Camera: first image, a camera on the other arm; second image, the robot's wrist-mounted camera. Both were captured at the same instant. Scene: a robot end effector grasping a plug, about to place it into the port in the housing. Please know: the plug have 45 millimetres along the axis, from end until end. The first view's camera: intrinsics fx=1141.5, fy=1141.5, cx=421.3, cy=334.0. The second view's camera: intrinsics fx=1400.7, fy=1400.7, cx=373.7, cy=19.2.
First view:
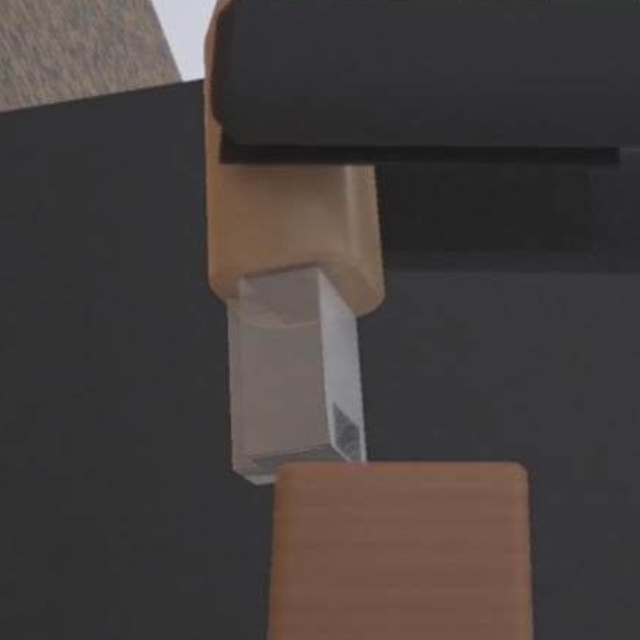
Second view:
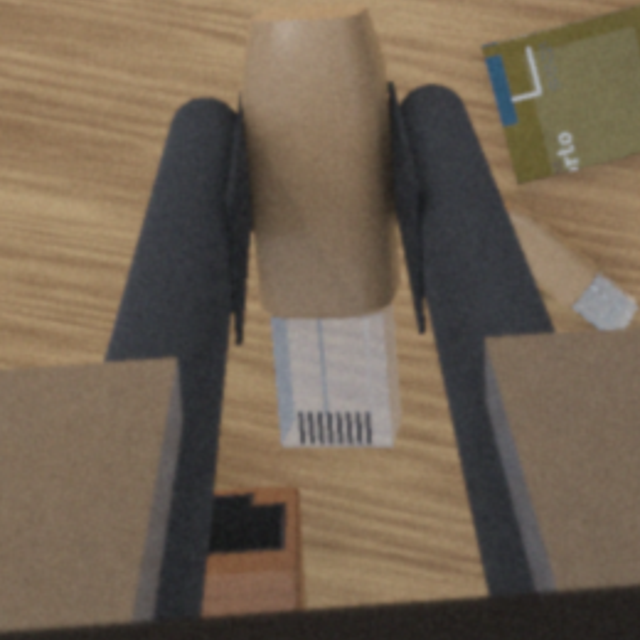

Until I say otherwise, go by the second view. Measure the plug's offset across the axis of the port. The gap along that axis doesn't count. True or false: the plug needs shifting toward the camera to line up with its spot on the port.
True
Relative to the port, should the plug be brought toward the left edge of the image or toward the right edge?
It should be brought toward the left edge.
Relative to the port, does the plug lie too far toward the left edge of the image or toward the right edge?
It lies too far toward the right edge.
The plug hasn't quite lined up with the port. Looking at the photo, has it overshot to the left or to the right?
It has overshot to the right.
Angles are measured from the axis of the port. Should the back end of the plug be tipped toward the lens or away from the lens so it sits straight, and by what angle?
Toward the lens, 5°
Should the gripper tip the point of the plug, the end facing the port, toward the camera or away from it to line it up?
Away from it
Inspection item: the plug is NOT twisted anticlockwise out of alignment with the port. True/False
True
